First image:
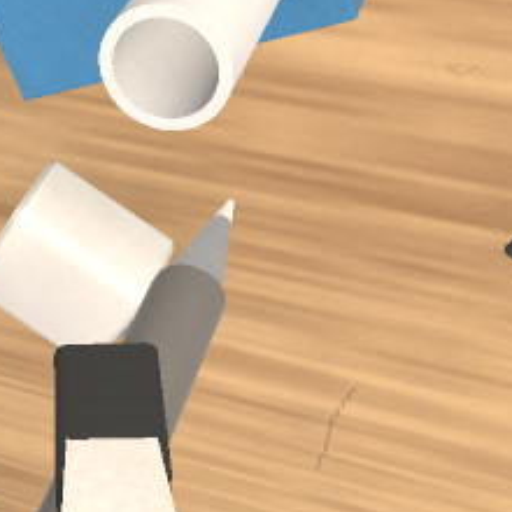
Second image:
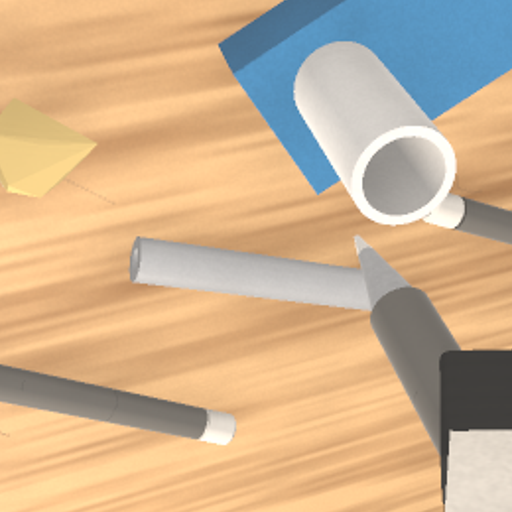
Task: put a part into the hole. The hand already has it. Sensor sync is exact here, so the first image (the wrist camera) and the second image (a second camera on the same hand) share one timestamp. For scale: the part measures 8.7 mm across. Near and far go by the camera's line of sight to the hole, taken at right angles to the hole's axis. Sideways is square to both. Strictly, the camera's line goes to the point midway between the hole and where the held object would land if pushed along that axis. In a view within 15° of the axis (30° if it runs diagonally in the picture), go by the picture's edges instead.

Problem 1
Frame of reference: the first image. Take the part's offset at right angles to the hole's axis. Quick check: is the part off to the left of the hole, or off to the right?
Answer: It's off to the right.
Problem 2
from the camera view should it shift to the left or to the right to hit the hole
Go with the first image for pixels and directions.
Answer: to the left
